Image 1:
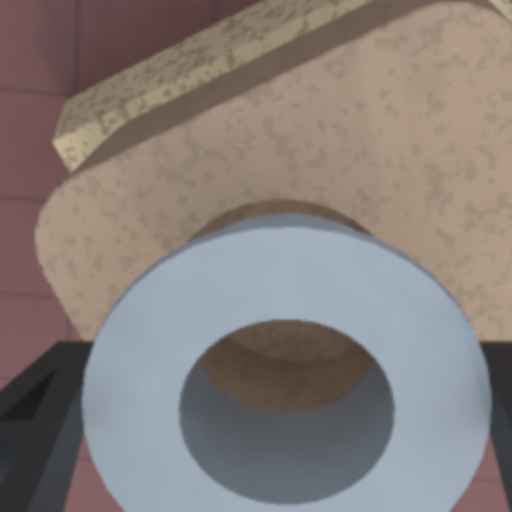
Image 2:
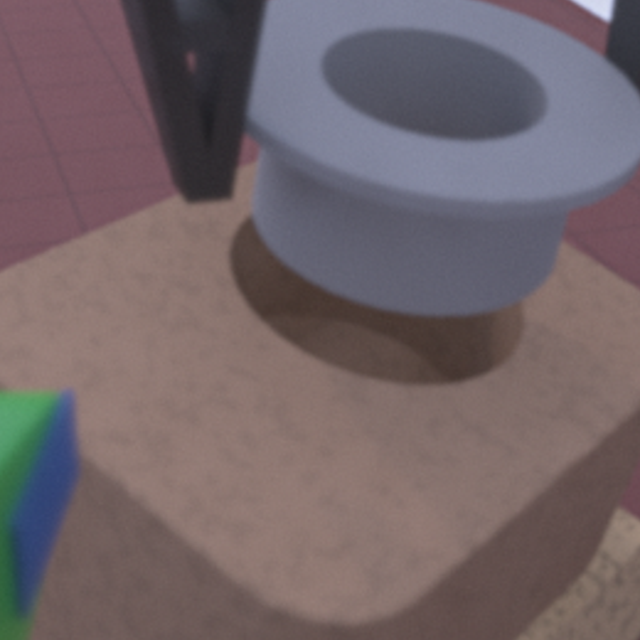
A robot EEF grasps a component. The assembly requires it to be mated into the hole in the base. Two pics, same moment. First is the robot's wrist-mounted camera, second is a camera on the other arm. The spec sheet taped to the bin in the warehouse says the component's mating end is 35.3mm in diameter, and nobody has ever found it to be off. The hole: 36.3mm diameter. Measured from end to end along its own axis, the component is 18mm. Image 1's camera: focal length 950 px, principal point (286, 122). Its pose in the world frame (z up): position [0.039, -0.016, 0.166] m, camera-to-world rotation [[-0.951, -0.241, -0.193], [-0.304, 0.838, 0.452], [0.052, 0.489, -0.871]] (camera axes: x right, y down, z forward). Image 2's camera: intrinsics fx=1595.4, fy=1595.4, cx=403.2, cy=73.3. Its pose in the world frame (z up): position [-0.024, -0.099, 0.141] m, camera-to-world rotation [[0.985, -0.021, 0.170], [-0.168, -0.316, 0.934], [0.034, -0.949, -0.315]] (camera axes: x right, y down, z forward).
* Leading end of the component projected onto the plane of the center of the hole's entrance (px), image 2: (380, 297)
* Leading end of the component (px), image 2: (405, 221)
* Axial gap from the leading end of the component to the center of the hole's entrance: 11.1 mm
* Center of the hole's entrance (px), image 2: (378, 281)
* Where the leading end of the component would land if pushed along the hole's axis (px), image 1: (293, 298)
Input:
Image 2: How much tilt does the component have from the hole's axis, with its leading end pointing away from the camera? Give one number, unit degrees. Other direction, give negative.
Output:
0
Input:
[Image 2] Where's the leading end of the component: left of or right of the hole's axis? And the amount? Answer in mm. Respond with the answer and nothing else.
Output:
Right, 0.8 mm
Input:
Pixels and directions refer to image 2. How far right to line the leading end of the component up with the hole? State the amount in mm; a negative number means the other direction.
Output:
-0.8
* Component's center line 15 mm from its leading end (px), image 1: (286, 398)
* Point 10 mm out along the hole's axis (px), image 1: (279, 348)
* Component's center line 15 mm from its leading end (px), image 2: (429, 107)
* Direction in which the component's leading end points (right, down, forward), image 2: [-0.17, 0.87, 0.45]
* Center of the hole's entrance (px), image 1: (285, 316)
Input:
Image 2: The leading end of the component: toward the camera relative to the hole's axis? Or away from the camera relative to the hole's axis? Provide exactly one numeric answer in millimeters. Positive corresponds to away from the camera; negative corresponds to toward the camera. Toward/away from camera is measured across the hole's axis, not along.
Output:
-2.9
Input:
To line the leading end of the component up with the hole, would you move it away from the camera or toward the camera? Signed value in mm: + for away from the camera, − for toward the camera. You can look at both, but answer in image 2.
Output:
2.9
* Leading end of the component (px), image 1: (286, 333)
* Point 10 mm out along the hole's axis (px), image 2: (401, 214)
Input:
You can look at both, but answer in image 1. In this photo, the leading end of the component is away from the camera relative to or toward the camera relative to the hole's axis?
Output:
Toward
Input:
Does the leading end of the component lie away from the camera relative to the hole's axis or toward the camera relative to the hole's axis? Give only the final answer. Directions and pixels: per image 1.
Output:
Toward
